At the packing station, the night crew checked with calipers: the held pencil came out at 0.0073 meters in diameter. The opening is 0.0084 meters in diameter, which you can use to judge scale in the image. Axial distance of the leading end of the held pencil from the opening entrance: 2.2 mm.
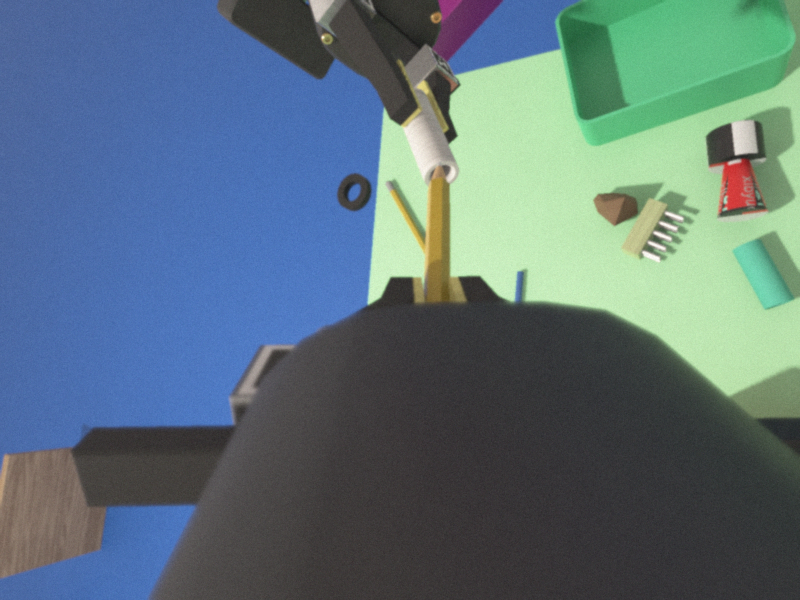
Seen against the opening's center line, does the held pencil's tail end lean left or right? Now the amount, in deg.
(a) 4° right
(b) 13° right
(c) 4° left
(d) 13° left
d
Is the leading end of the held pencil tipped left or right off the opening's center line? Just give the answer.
right
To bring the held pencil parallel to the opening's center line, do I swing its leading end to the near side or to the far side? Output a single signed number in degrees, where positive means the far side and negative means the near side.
-16
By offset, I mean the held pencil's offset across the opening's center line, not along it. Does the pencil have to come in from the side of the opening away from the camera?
No
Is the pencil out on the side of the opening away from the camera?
No
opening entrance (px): (441, 175)
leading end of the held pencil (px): (439, 162)
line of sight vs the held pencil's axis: 33°
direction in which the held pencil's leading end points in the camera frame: [0.05, -0.75, 0.66]
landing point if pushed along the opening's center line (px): (437, 158)
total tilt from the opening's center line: 21°
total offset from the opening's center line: 8.8 mm
